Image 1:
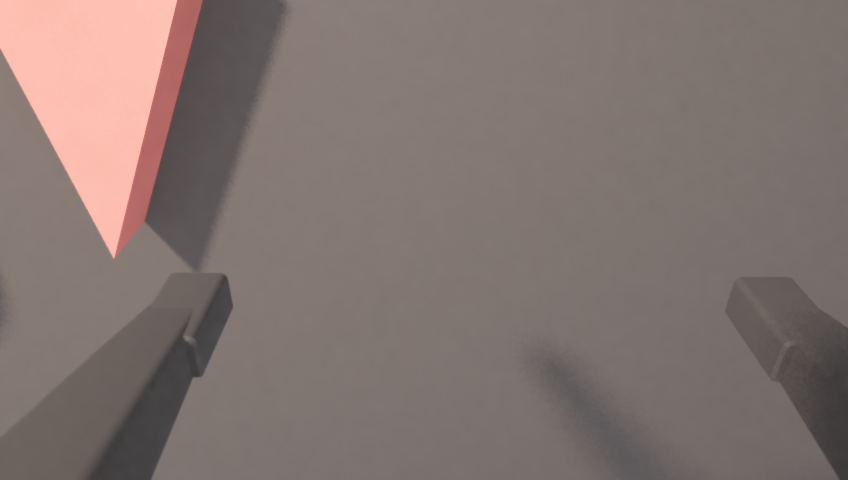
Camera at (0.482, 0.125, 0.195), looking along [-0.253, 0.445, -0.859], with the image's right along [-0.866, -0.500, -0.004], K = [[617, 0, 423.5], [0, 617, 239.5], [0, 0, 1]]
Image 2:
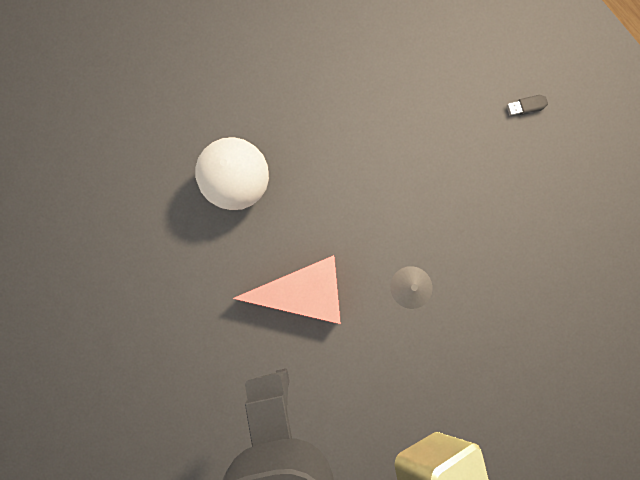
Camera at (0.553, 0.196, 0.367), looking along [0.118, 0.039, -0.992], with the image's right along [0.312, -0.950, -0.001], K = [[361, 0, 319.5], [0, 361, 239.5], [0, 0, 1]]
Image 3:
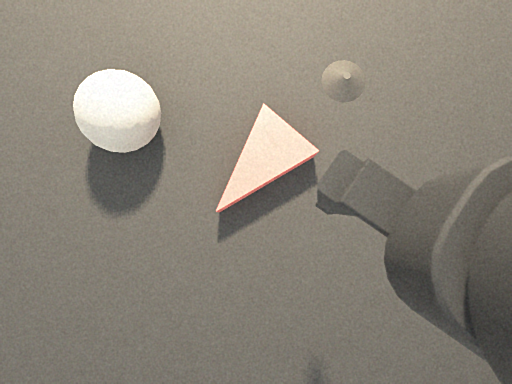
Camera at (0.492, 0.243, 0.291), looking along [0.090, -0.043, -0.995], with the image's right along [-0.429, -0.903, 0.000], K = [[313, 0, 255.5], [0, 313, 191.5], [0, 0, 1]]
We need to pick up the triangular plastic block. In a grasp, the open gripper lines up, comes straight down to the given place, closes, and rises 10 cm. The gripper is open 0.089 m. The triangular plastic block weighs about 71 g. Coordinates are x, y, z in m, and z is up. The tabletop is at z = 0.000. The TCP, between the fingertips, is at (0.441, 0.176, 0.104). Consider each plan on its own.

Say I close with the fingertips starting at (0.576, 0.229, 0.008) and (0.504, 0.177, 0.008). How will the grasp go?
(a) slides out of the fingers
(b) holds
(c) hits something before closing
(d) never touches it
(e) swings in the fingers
b

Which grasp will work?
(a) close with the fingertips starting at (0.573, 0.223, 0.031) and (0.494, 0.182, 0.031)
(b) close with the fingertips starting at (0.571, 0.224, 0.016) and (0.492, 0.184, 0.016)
(b)

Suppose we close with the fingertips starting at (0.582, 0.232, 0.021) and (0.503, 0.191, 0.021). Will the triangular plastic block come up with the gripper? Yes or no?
Yes

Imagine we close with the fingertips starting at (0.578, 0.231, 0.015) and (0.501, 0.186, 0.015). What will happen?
It's held firmly, and lifts cleanly.

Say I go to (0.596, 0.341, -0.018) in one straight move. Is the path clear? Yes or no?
No

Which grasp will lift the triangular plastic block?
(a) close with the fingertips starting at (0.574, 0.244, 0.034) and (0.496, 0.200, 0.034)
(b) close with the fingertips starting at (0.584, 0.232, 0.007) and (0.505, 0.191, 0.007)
(b)
